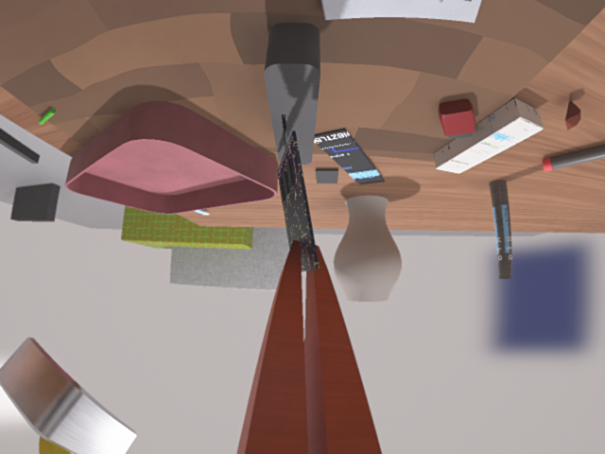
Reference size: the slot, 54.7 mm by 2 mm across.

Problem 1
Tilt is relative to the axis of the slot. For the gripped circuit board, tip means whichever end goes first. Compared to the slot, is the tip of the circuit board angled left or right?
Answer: Left.

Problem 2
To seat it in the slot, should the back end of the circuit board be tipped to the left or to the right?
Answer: left

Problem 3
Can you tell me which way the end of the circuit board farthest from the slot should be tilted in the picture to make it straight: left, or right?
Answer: Left

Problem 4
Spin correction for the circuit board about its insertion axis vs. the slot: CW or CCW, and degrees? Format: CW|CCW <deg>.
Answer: CCW 12.2
